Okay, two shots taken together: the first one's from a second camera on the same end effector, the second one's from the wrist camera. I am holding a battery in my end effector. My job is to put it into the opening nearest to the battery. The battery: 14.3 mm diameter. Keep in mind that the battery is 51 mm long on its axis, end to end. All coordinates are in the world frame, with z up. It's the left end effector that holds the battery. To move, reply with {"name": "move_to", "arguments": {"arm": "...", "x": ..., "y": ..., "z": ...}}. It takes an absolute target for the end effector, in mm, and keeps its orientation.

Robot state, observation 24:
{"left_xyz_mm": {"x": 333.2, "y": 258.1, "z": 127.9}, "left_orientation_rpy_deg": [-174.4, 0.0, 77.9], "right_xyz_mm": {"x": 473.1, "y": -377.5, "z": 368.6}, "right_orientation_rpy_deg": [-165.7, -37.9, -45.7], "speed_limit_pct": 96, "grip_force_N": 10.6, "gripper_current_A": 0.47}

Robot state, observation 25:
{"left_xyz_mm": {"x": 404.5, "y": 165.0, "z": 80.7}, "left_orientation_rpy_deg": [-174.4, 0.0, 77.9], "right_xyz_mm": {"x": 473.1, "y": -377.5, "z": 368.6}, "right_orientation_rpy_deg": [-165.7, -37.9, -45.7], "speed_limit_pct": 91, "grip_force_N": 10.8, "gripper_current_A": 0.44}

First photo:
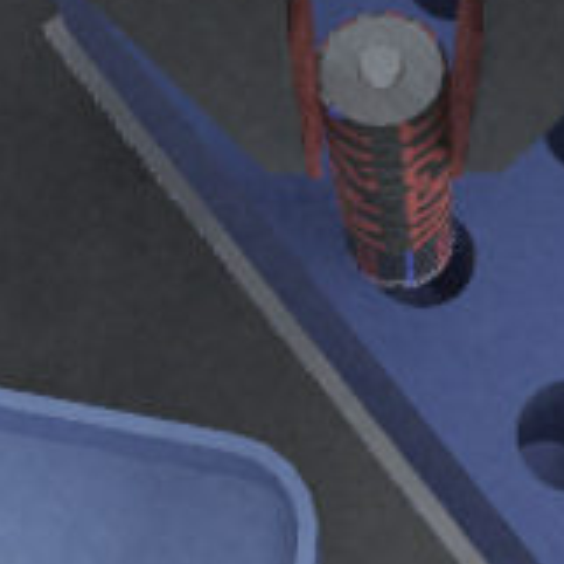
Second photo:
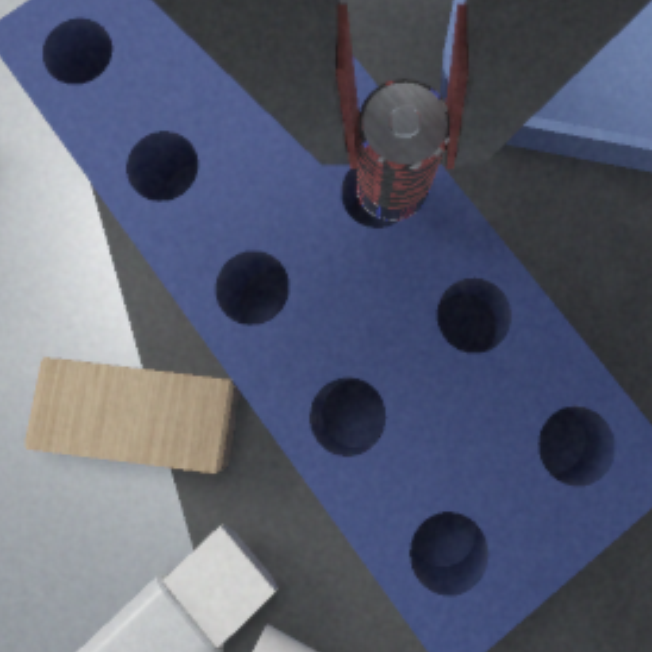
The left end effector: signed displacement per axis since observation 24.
{"x": 71.3, "y": -93.1, "z": -47.2}
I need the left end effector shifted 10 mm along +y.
{"name": "move_to", "arguments": {"arm": "left", "x": 404.5, "y": 175.0, "z": 80.7}}
